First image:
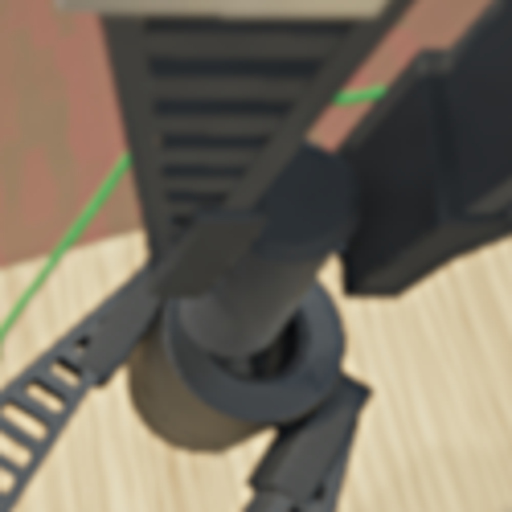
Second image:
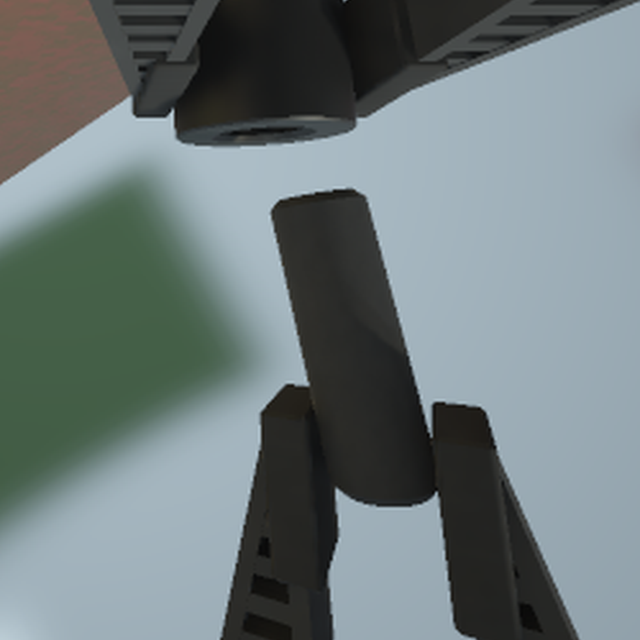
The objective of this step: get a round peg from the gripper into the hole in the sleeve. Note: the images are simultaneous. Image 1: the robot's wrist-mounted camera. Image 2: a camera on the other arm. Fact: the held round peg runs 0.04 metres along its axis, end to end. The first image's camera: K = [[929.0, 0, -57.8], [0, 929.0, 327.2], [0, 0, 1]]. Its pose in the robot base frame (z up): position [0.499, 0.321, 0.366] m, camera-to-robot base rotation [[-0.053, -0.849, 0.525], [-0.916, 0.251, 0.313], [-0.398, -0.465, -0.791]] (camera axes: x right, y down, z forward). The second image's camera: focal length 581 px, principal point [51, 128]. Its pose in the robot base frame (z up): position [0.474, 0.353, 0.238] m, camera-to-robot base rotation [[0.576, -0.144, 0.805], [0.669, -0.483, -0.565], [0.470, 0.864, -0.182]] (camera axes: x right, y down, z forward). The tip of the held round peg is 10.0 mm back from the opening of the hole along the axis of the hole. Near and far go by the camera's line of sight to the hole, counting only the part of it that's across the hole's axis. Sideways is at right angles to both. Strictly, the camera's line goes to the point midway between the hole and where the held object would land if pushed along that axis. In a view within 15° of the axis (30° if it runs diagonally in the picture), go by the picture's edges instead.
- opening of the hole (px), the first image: [256, 332]
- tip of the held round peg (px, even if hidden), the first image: [228, 311]
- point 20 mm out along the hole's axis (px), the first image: [306, 289]
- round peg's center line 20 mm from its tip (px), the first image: [254, 263]
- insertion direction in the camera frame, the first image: [0.00, 0.28, 0.96]
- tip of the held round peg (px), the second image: [314, 195]
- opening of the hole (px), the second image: [262, 135]
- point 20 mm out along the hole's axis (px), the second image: [272, 262]
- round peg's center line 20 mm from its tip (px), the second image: [348, 333]
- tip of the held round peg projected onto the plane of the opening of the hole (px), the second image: [308, 130]
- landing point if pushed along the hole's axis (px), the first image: [209, 331]
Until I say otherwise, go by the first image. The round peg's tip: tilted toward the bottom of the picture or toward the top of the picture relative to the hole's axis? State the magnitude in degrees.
0.4° up
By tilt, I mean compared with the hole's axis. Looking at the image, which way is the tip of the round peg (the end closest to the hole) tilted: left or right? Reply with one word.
right
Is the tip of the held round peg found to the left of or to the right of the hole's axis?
left
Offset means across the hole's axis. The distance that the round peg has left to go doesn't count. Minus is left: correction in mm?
6.9 mm
